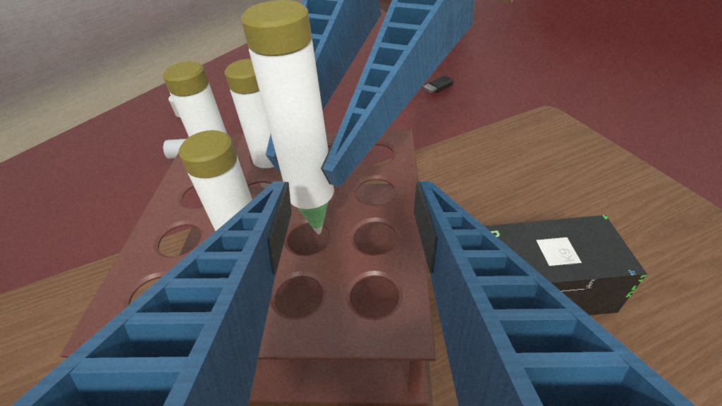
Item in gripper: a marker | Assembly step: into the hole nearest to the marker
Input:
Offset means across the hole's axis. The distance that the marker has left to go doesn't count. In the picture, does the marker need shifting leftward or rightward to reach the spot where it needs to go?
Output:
It needs shifting leftward.
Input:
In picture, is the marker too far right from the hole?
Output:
Yes
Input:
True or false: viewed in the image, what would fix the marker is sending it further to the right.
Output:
False
